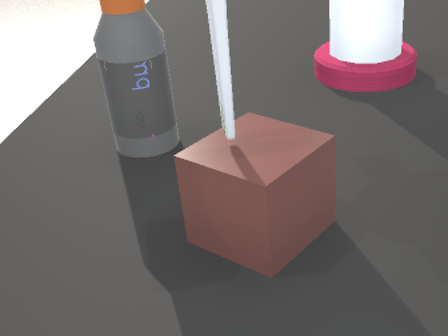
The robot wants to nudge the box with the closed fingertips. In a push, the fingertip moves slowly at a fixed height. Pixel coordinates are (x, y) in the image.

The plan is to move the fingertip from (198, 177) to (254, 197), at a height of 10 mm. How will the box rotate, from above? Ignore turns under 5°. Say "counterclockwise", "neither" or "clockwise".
clockwise
